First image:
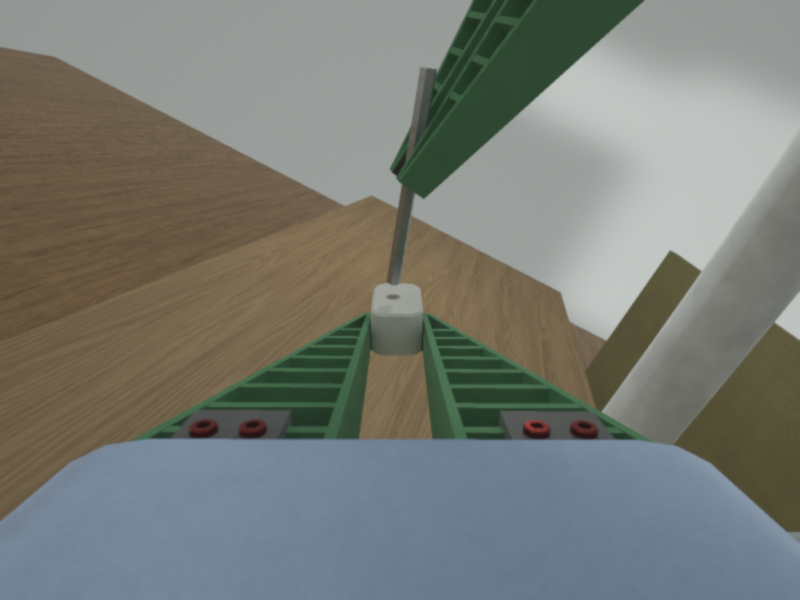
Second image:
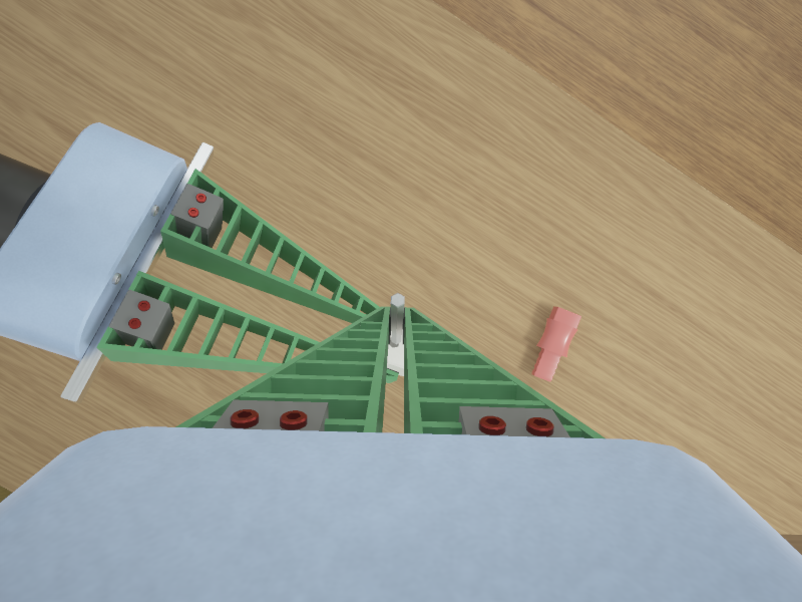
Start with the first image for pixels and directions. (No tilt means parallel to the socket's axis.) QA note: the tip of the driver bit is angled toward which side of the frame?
Left

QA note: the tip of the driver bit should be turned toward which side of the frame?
Right

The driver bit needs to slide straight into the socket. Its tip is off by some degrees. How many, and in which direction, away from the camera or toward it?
9 degrees, away from the camera.

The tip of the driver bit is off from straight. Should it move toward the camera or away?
toward

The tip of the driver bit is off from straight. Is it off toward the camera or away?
away

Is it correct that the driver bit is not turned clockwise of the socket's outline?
Yes

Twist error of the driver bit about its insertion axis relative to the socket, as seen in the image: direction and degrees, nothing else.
counterclockwise 15°
